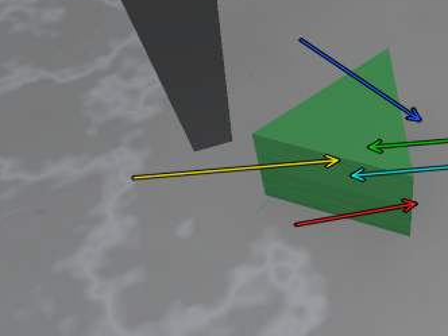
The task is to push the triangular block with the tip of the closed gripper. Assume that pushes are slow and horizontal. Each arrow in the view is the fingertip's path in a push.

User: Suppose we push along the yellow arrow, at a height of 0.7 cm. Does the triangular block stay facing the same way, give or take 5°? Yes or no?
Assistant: No
